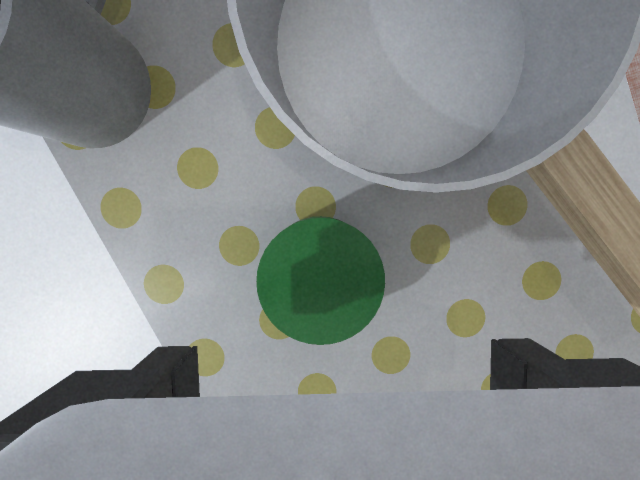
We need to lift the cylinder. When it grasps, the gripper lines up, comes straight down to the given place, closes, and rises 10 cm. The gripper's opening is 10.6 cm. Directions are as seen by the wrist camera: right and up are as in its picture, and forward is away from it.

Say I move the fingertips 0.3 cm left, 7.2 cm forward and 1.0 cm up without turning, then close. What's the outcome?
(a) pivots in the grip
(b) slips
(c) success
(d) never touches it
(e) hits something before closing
c
